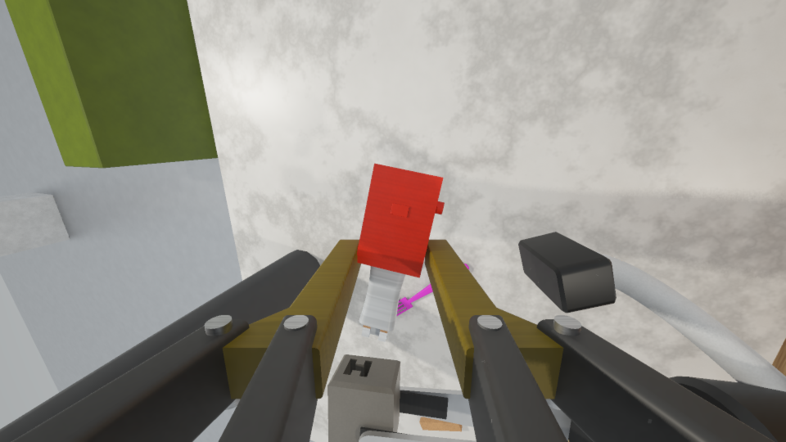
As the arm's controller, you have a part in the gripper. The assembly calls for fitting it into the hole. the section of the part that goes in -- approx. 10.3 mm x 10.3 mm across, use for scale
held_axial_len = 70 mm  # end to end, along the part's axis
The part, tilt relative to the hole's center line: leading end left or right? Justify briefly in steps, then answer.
Leading end at [375, 332]
50 mm back along its center line: [399, 219]
If it were straight, that would be at [376, 216]
The difference has a component of 22.8 px right
At about 2.48 px/mm, that's 22.8 / 2.48 = 9.2 mm
Its rear end leans asin(9.2 / 50) = 11° that way, so its leading end points left
Answer: Left
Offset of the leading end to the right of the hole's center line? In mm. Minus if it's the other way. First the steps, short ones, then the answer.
Leading end at [375, 332], hole at [358, 367]
Gap along the axis ≈ 17.5 mm
Pushed straight in, it lands at [375, 369]
Its miss has a component of 16.9 px right
Scale that way ≈ 2.28 px/mm
Offset = 16.9 / 2.28 = 7.4 mm
Answer: 7.4
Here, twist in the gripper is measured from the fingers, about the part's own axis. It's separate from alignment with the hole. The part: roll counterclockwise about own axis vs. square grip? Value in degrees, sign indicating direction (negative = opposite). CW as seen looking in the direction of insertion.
-7
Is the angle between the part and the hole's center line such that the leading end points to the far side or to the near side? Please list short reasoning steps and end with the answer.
If it were straight, the part would be seen about 60° from end-on
It's seen about 58° from end-on
Its rear end leans 60 - 58 = 2° to the near side, so its leading end points to the far side
Answer: Far side
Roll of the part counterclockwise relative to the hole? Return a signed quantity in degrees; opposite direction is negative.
2
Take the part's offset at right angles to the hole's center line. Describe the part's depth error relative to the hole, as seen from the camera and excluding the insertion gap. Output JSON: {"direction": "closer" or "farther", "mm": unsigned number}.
{"direction": "closer", "mm": 2.2}
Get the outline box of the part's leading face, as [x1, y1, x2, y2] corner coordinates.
[362, 324, 388, 341]
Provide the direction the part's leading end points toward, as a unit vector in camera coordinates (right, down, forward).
[-0.20, 0.97, 0.16]
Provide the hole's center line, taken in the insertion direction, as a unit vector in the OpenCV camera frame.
[-0.02, 0.99, 0.14]
